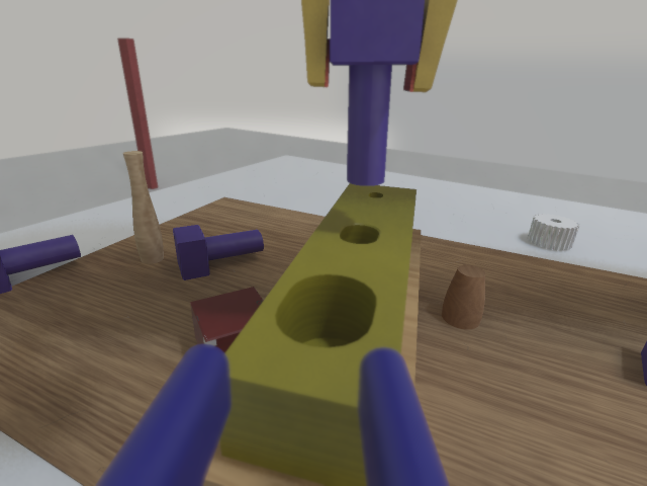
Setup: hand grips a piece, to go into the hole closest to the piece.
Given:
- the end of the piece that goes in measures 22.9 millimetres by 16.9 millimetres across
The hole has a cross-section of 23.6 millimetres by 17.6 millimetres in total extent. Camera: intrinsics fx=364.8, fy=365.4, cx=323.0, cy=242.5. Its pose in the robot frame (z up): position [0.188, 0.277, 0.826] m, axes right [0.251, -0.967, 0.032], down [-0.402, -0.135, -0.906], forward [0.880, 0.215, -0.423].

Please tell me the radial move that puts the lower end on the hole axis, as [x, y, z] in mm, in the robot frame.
[-6.6, -0.3, 0.0]
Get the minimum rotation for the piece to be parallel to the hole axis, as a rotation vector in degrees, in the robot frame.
[2, 1, 0]
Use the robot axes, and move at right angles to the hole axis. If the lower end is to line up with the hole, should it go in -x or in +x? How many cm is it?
-x, 0.66 cm
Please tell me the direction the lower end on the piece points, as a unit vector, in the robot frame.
[0.01, -0.04, -1.00]
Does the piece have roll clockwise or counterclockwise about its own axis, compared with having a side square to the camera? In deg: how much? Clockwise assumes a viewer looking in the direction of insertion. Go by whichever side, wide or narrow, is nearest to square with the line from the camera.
Counterclockwise, 5°
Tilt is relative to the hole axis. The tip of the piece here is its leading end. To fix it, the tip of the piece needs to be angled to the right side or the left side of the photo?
It needs to be angled to the left side.
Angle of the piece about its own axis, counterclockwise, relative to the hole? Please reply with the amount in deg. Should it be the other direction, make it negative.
13
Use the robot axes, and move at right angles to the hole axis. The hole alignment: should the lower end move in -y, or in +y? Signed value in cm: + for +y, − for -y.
-0.03
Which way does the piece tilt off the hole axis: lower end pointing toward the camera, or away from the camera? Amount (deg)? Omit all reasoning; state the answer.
Away, 1°
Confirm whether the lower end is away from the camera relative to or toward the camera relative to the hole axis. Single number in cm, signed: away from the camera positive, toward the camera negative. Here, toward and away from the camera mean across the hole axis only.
0.66
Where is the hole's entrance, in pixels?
[359, 232]
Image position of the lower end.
[365, 178]
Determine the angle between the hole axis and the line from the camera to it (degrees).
67°
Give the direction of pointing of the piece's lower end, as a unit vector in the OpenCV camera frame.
[0.01, 0.90, 0.43]
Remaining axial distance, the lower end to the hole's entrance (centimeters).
2.42 cm
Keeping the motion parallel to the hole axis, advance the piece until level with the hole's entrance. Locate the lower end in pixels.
[361, 227]
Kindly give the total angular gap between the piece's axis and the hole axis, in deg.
2°
